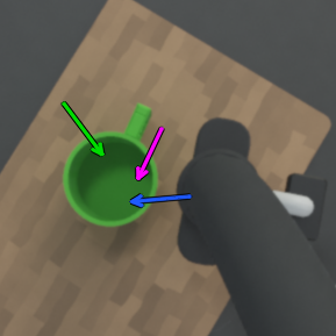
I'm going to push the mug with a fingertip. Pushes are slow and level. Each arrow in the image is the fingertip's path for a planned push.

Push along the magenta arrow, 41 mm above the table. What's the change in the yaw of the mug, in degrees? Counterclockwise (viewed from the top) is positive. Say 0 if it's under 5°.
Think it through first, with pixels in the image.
The push goes from (161, 128) to (138, 178).
In the image, it goes mostly down.
The center of mass is at (116, 173).
The push's line passes right of the center of mass.
Pushing down, right of the center of mass, turns it clockwise.
Answer: -23
